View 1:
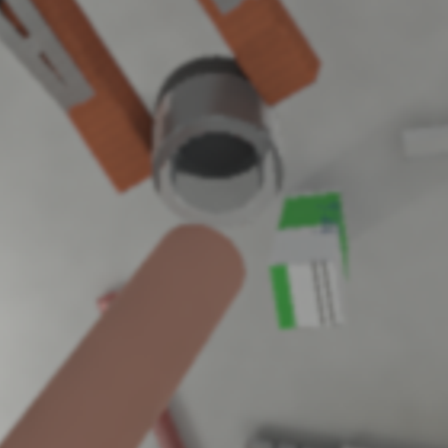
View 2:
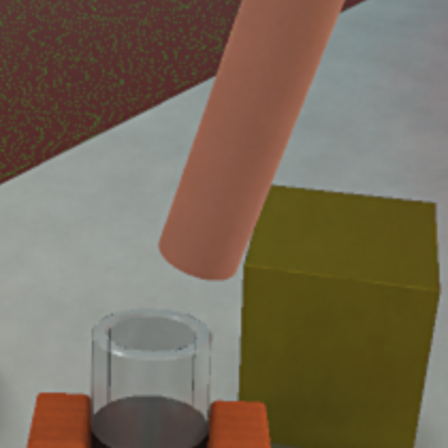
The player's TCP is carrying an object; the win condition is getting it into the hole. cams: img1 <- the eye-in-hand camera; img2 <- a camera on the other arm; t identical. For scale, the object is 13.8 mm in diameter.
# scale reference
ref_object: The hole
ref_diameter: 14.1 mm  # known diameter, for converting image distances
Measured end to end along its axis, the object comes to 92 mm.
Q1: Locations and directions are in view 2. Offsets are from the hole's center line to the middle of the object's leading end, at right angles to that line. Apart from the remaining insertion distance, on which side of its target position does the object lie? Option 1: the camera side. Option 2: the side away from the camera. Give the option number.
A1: 2
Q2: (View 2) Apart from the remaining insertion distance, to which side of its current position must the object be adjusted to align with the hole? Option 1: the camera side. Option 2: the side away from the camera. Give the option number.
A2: 1
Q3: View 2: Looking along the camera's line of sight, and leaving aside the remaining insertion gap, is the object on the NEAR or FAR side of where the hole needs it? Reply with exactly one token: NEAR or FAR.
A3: FAR
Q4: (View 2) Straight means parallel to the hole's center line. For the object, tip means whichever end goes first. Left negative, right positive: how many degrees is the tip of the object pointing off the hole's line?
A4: -16°
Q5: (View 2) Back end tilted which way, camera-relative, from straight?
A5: Toward the camera.
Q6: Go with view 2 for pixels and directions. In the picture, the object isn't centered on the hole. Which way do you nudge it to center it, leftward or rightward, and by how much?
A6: Leftward, 7.1 mm
